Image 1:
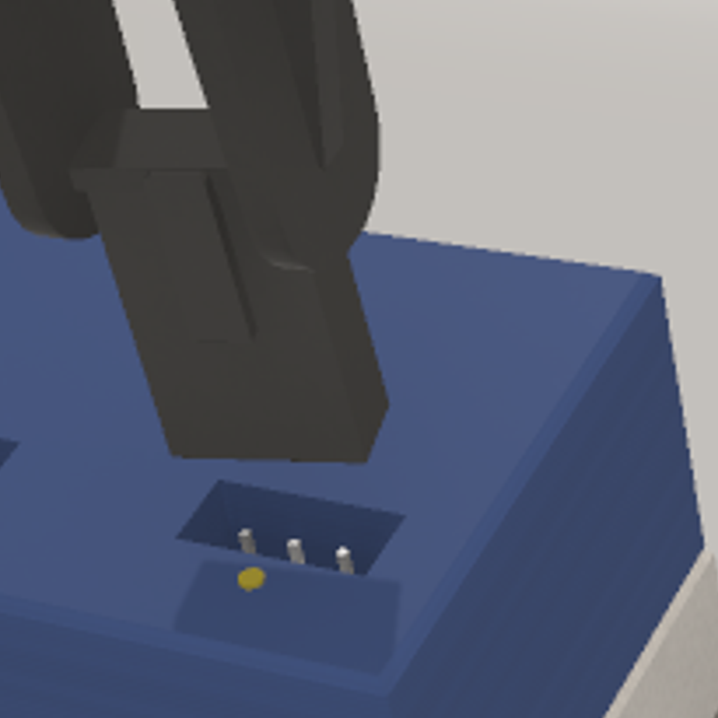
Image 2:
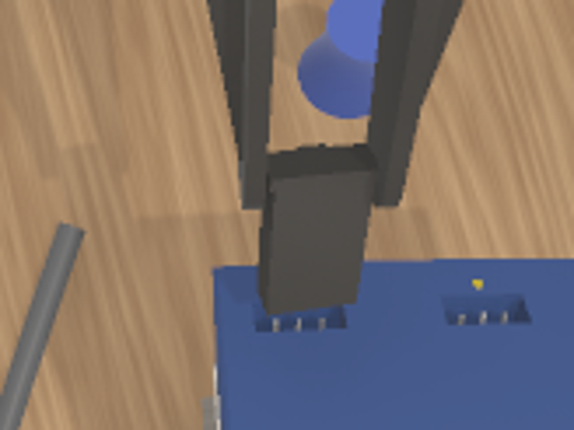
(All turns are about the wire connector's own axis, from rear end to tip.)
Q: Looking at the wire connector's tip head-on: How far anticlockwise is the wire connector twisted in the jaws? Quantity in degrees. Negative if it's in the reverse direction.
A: -10

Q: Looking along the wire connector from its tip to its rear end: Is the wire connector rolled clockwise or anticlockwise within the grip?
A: Clockwise

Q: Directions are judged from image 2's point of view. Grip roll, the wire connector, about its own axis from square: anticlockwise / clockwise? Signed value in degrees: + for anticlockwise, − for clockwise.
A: 10

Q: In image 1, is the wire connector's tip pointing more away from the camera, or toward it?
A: Away
